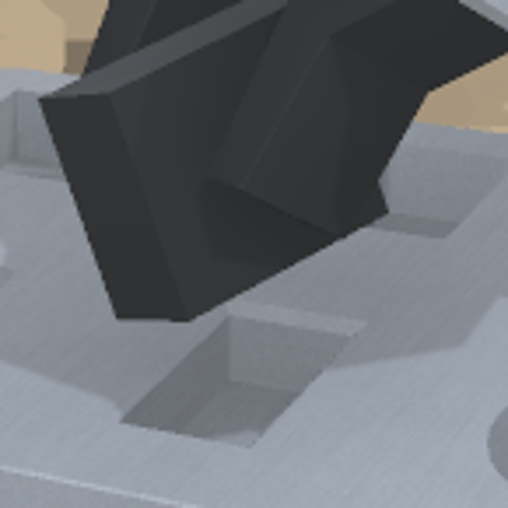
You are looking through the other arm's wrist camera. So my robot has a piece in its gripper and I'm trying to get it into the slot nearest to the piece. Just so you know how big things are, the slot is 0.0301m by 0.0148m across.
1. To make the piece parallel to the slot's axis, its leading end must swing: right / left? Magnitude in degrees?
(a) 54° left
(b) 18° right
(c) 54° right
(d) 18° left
d
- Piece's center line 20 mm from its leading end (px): (192, 88)

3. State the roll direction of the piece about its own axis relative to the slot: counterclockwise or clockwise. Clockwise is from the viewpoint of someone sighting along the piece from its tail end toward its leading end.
Clockwise
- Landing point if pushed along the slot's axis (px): (254, 375)
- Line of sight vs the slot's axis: 64°
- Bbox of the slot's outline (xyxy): [112, 303, 352, 439]
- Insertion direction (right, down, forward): [0.06, 0.92, 0.39]

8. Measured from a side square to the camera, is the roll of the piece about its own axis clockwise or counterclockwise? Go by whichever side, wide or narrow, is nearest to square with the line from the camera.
Counterclockwise
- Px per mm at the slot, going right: 9.4
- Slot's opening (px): (235, 368)

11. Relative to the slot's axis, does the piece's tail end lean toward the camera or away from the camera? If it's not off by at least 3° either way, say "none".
Away

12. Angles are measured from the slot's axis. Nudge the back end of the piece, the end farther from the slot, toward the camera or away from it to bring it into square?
Toward the camera
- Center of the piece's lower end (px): (253, 266)

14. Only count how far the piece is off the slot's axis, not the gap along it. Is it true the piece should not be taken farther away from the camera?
No

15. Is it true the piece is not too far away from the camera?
Yes
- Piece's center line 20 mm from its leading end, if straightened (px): (251, 86)
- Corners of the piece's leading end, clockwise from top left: (116, 319), (313, 214), (389, 213), (189, 322)
